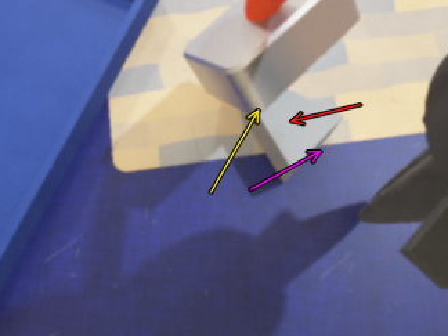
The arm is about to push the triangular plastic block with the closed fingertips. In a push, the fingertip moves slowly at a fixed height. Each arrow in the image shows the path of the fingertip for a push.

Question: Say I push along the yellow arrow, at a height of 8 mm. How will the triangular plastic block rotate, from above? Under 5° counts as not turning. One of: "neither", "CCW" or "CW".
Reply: CW

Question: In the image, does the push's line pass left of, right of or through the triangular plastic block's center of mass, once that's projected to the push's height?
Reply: Left of it

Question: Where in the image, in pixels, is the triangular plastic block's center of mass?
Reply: (282, 123)

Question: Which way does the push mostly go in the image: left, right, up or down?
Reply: up
